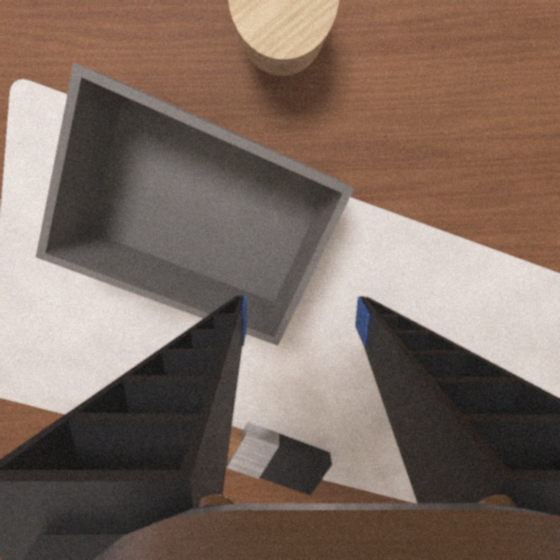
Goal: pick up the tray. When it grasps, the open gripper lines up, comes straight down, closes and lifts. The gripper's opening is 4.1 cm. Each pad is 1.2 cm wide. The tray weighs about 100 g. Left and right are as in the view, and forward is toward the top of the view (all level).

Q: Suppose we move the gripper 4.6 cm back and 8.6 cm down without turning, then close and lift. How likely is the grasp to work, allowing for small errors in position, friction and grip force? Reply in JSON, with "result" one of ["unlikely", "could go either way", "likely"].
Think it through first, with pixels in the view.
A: Open fingertips: (260, 316) and (323, 317)
Their height above the table: 0.8 cm
Way in: a finger hits the tray at (255, 337).
Answer: {"result": "unlikely"}

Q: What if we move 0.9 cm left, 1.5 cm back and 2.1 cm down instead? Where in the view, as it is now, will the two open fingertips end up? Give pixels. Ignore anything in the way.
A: (232, 320) and (324, 320)

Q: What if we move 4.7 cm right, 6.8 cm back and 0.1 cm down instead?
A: (358, 448) and (449, 448)

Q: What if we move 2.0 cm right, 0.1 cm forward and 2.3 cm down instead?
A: (297, 286) and (391, 287)

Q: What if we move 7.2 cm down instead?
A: (256, 254) and (329, 255)

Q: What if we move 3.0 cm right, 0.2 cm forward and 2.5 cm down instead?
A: (320, 281) and (413, 282)

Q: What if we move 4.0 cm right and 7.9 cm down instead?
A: (326, 251) and (396, 251)

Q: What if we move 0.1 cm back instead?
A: (247, 312) and (355, 313)
